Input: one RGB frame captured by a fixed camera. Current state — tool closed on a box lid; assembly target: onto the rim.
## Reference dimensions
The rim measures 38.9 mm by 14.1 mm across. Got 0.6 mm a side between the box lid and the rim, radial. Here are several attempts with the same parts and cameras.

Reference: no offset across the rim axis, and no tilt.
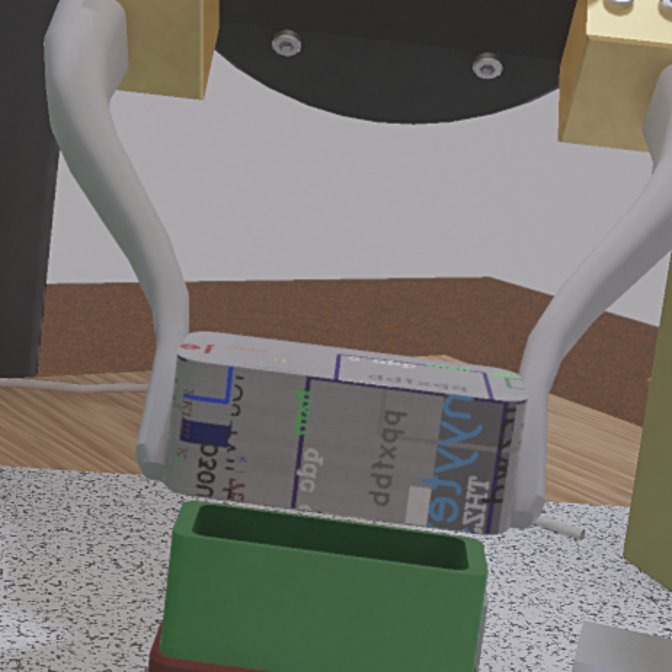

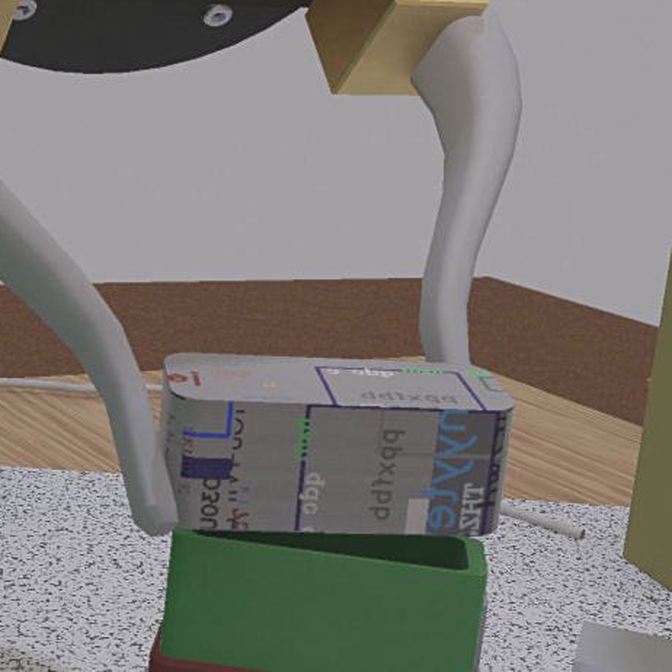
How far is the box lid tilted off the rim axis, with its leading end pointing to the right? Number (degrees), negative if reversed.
+1
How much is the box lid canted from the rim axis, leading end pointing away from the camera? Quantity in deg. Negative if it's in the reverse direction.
+5

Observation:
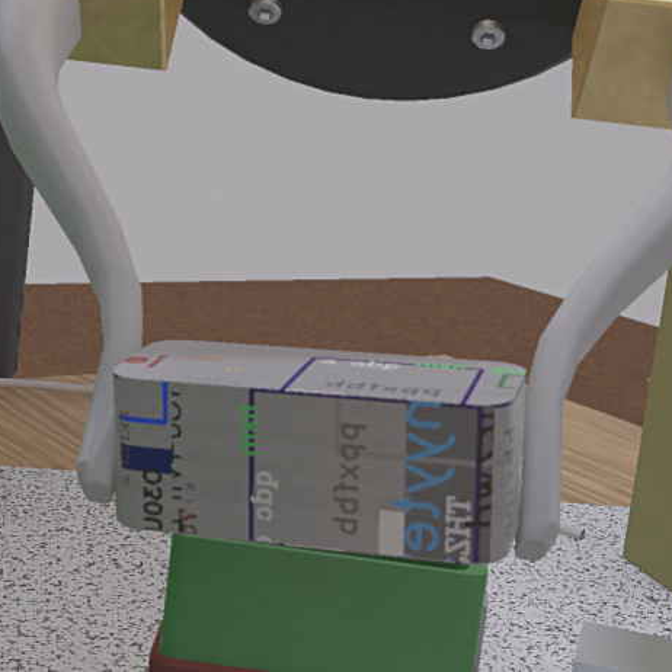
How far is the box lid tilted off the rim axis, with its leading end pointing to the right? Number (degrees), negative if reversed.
+6
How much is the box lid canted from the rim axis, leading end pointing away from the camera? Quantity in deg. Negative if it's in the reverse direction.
+2
